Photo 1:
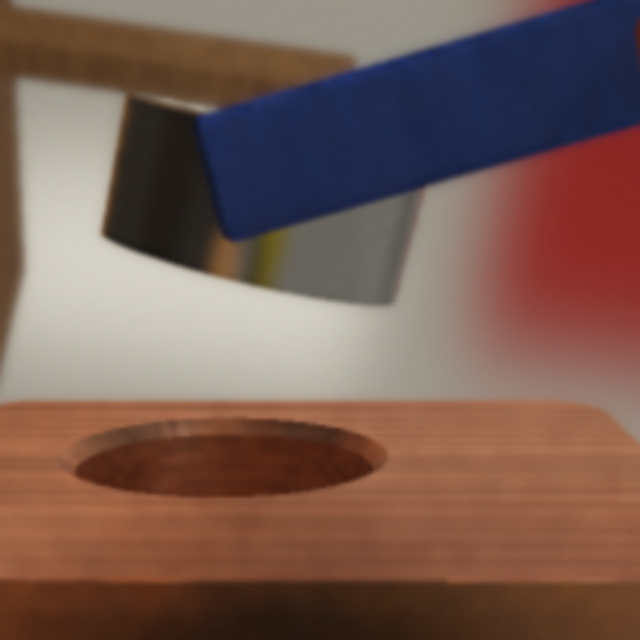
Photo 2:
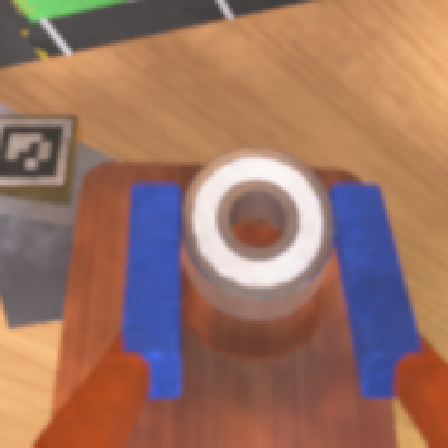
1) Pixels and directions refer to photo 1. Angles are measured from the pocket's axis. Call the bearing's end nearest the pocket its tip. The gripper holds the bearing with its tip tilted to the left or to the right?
The tip is tilted to the left.

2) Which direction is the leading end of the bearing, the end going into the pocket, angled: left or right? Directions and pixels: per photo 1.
left

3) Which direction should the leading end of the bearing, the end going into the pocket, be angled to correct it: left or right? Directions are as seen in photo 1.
right

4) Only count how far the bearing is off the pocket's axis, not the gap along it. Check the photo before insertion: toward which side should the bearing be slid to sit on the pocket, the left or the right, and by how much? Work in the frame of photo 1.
The left, 2.0 mm
